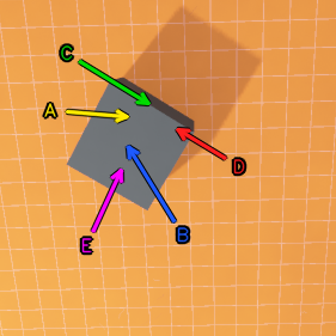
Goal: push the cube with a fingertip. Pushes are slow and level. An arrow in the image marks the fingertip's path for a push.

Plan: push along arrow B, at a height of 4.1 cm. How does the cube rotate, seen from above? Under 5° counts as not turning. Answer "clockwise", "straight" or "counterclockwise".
clockwise
